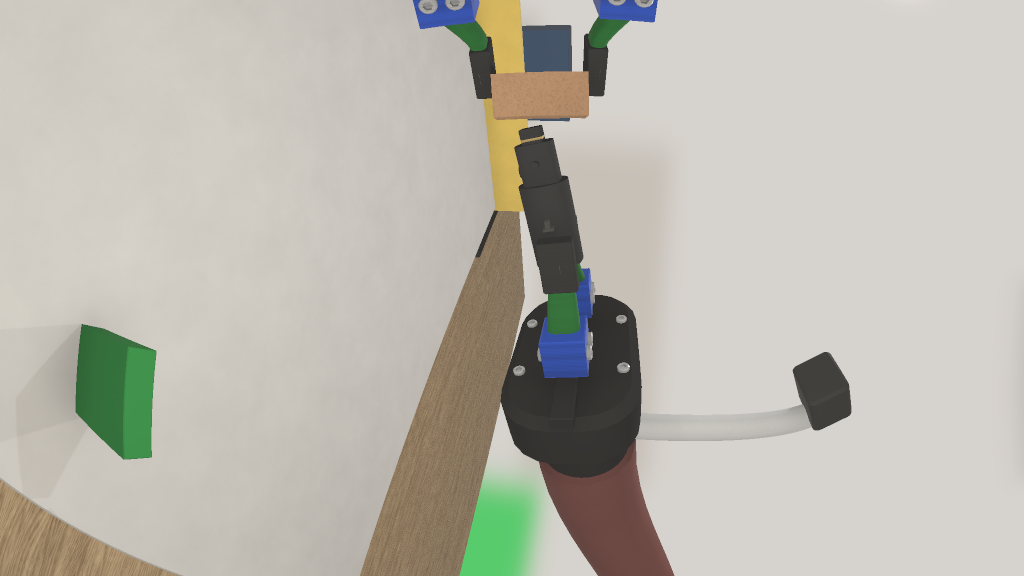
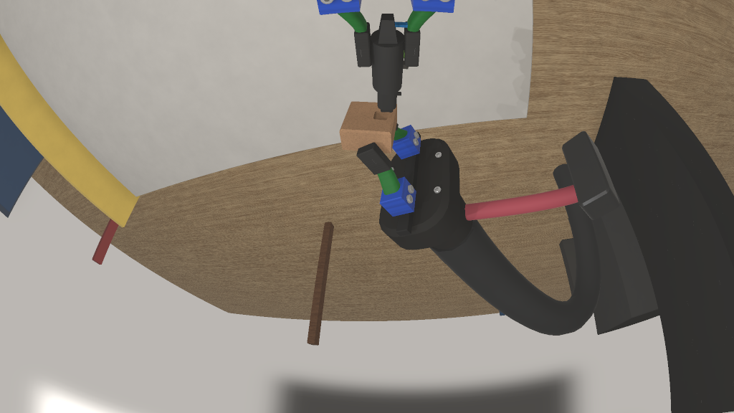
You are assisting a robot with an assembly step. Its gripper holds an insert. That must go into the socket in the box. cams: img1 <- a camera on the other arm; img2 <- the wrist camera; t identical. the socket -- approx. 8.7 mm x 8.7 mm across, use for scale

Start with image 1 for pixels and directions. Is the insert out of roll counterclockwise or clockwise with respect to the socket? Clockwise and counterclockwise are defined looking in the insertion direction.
Counterclockwise

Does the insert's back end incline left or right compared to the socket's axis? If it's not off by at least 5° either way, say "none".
Right

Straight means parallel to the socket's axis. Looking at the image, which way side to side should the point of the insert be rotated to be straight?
Right

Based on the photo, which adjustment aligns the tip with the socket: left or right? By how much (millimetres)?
Right, 3 mm

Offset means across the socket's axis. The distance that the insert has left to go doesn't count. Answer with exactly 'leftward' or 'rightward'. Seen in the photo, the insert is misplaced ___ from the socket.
leftward

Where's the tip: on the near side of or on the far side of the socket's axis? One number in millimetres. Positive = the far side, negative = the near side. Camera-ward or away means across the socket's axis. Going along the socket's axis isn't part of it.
-3

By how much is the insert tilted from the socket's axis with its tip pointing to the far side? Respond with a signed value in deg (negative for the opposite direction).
4
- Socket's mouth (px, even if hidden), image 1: [539, 116]
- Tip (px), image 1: [530, 127]
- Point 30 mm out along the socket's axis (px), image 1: [541, 196]
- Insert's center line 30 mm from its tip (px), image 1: [548, 207]
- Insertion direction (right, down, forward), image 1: [-0.05, -0.85, -0.52]
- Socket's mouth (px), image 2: [381, 115]
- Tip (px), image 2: [386, 108]
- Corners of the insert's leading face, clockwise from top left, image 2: [380, 103], [392, 103], [393, 112], [380, 112]
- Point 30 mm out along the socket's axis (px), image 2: [378, 72]
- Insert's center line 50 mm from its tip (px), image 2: [387, 39]
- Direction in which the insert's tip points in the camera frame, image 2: [0.04, 0.38, 0.92]
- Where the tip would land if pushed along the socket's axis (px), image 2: [386, 112]
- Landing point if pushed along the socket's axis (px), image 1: [529, 117]
